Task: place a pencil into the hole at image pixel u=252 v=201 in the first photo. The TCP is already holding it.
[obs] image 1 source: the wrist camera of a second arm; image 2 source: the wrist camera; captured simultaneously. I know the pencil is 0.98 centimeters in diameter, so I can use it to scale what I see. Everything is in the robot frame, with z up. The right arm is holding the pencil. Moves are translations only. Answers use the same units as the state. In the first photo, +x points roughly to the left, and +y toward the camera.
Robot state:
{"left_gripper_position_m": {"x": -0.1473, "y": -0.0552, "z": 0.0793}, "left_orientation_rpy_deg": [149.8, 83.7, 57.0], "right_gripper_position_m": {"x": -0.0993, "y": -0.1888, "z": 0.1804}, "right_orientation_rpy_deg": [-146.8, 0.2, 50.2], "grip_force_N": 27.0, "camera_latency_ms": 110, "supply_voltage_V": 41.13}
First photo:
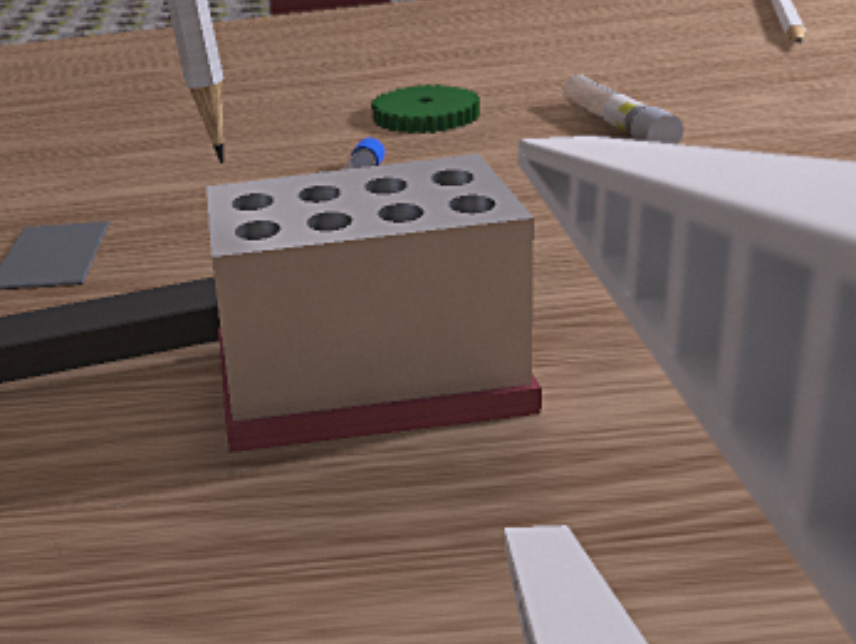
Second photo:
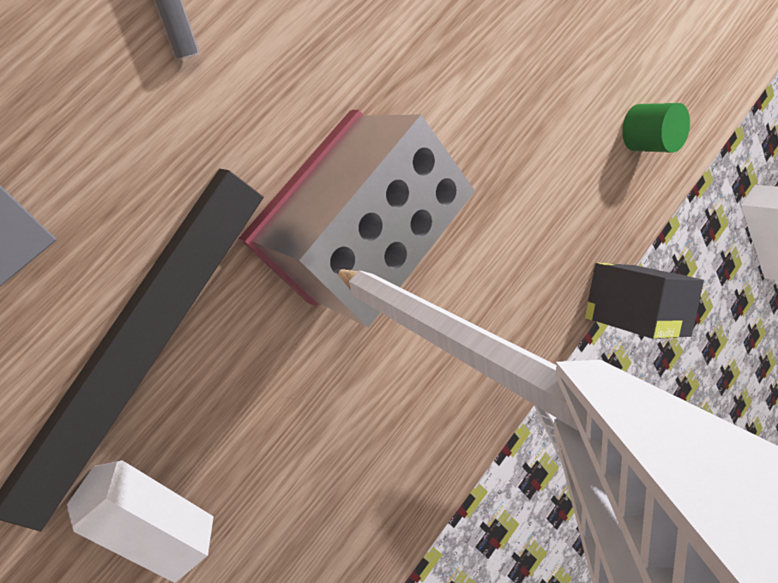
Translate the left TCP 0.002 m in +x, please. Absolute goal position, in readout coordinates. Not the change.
{"x": -0.1453, "y": -0.0552, "z": 0.0793}
